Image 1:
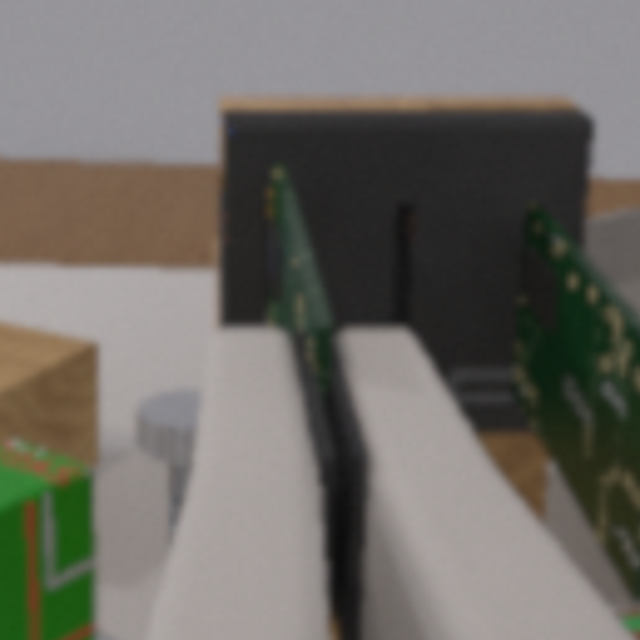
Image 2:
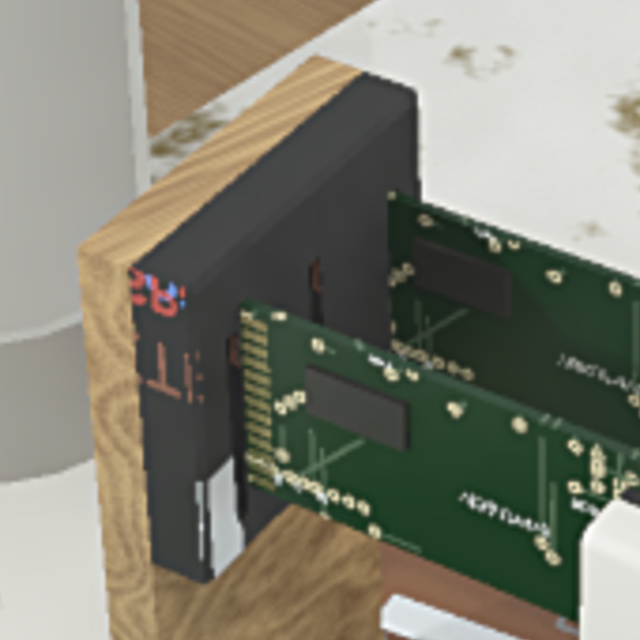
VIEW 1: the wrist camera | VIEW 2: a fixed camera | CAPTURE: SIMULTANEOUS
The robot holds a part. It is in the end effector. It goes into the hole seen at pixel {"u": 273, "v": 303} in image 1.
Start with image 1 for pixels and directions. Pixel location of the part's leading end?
(275, 263)

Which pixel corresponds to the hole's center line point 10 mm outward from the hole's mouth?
(278, 327)

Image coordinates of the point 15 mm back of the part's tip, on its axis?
(283, 298)

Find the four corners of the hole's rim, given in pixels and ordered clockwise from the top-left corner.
(266, 202), (285, 202), (280, 399), (262, 399)

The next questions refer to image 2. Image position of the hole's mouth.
(237, 428)

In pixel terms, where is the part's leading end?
(246, 392)

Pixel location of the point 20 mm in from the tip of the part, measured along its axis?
(385, 448)

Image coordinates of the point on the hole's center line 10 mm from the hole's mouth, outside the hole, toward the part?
(305, 455)

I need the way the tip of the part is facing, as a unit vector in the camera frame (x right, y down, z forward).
[-0.85, -0.26, 0.46]

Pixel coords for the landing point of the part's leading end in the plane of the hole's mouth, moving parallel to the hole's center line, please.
(235, 387)

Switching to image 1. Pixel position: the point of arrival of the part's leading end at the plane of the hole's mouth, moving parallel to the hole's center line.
(274, 259)

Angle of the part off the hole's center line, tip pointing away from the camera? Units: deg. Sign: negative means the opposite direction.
-0.3

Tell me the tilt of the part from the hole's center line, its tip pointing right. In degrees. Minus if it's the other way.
0.2

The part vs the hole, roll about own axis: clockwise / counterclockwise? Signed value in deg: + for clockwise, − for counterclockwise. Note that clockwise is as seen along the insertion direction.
0.0

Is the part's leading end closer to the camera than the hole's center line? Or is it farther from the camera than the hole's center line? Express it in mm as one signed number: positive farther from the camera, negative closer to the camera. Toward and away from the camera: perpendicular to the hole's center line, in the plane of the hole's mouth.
-6.1

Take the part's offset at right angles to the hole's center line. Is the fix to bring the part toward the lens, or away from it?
Away from the lens, 6.1 mm.
